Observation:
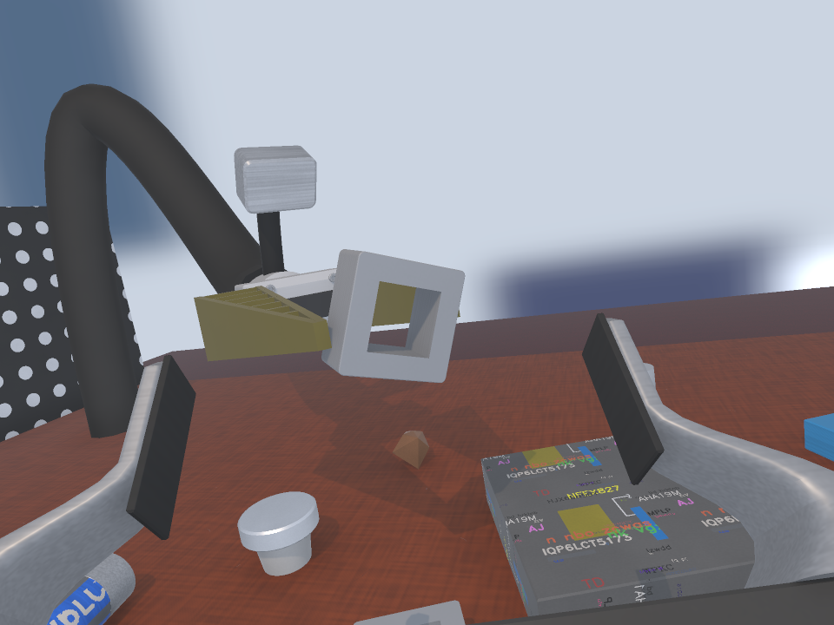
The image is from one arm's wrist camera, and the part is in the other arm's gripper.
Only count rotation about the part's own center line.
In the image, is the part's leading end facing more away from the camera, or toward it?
toward
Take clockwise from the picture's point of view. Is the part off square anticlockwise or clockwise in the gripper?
clockwise
